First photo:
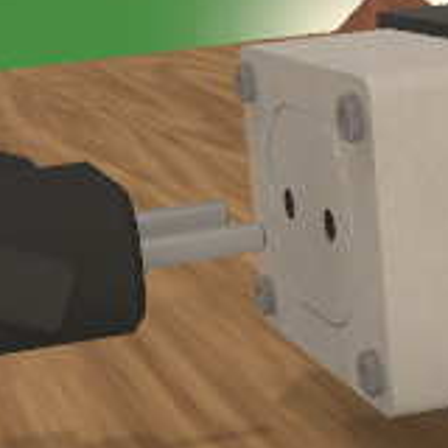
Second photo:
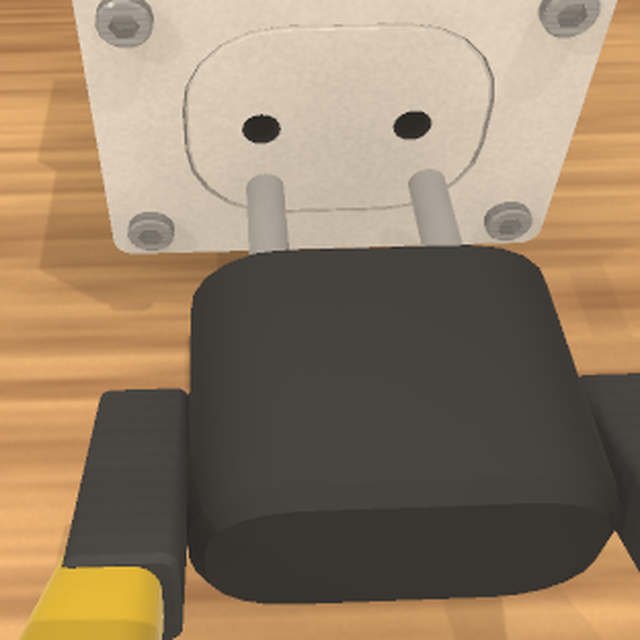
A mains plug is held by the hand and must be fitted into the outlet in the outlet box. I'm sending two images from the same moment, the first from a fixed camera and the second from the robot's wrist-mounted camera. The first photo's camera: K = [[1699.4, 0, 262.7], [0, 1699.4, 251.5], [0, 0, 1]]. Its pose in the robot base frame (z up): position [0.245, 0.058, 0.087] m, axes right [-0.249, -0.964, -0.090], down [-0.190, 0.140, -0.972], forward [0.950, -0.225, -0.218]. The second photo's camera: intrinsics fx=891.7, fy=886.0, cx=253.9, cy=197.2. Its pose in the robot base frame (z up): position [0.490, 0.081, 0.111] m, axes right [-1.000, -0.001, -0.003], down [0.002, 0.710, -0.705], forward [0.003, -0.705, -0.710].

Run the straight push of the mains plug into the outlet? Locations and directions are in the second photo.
Yes. It's lined up and straight, so guide it straight in.
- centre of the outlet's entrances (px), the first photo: (308, 214)
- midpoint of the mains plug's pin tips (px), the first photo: (243, 224)
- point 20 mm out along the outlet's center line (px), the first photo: (175, 234)
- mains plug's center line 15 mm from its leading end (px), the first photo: (142, 239)
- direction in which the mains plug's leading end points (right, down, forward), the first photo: [0.95, -0.15, 0.26]
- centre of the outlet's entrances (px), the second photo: (337, 127)
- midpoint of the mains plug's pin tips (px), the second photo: (345, 181)
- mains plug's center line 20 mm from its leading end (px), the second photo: (366, 317)
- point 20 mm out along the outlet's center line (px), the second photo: (355, 245)
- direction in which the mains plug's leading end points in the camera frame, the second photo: [-0.04, -0.71, 0.70]
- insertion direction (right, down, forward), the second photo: [-0.04, -0.71, 0.70]
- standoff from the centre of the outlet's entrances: 9.9 mm
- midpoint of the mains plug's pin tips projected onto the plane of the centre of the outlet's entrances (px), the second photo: (337, 127)
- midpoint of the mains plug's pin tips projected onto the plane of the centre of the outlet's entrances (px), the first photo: (308, 214)
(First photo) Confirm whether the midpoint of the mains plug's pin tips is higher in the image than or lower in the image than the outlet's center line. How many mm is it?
0.0 mm
